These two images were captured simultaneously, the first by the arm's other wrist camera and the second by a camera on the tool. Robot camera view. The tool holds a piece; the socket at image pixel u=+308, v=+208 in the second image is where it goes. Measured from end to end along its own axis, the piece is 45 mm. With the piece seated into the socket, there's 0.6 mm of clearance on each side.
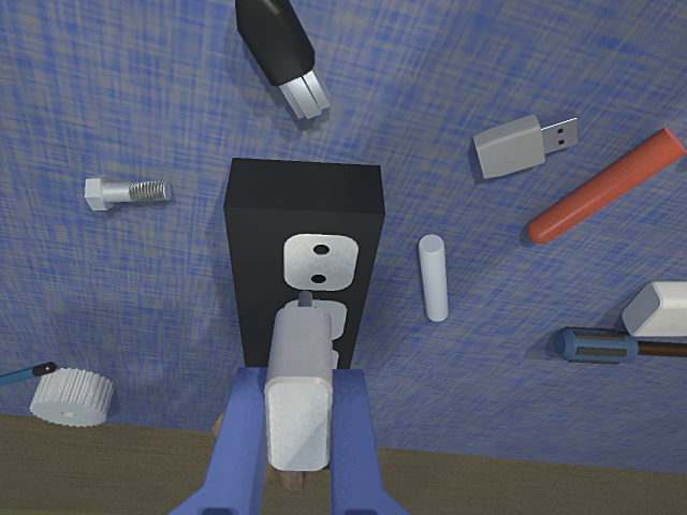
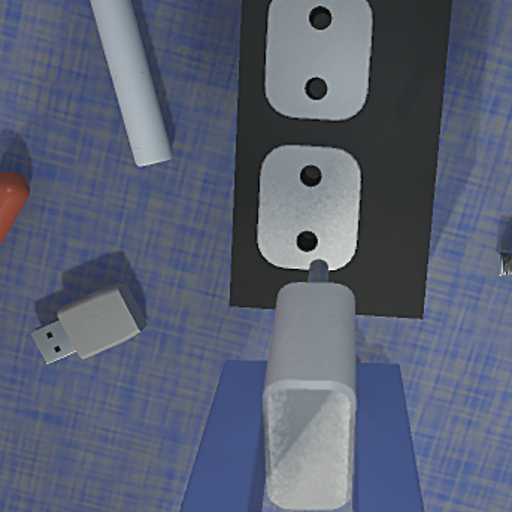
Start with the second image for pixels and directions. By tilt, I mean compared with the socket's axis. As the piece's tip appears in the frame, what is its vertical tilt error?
Tip tilted up

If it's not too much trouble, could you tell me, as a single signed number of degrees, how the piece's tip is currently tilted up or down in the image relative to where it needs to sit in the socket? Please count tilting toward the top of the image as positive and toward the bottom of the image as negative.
+20°

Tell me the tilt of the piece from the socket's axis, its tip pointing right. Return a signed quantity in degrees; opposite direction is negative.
0

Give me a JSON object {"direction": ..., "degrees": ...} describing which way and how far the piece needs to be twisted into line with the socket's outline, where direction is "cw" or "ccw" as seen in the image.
{"direction": "cw", "degrees": 2}

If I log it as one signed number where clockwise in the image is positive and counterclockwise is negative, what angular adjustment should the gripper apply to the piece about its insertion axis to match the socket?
2°

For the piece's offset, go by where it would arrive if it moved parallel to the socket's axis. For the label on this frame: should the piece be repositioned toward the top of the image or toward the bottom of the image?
Top

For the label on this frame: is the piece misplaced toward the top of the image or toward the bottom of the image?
Bottom
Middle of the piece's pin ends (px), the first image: (305, 318)
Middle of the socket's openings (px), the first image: (319, 264)
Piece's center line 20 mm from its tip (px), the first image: (302, 360)
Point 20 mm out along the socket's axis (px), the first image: (319, 307)
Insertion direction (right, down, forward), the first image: [0.00, -0.78, 0.63]
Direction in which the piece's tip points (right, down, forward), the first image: [0.00, -0.51, 0.86]
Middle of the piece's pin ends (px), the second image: (318, 297)
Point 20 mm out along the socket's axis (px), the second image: (304, 223)
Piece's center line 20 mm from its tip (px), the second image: (315, 356)
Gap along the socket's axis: 34.5 mm
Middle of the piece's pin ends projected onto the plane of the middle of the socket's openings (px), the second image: (324, 261)
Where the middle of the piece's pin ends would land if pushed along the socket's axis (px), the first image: (307, 239)
